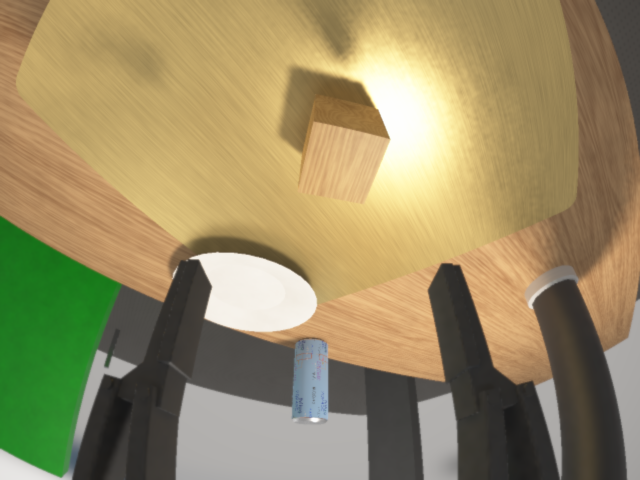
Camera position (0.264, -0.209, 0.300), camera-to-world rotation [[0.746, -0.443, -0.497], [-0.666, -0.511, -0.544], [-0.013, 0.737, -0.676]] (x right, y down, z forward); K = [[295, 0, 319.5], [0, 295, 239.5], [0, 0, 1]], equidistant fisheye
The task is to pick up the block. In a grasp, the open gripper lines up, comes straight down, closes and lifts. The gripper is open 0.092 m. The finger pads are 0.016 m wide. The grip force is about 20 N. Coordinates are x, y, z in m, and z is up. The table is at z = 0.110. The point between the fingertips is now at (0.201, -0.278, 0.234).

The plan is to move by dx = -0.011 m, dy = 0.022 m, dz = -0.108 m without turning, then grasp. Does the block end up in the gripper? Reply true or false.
false

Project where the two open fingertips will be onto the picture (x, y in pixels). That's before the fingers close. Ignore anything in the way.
(218, 131) and (357, 129)

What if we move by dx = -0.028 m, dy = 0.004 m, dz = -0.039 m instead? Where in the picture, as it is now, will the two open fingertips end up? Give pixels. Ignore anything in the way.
(194, 230) and (364, 232)

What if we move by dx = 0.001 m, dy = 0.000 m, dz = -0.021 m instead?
(219, 235) and (424, 238)

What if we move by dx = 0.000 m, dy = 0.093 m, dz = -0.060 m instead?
(104, 82) and (283, 52)

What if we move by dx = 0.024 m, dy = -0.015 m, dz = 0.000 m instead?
(272, 267) and (495, 267)

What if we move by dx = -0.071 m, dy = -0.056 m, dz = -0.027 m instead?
(233, 316) and (364, 320)

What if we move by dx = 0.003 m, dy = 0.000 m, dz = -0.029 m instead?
(226, 220) and (425, 223)

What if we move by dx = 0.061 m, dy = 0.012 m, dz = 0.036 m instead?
(271, 276) and (617, 268)

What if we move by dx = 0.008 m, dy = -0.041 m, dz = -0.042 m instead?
(297, 239) and (456, 241)
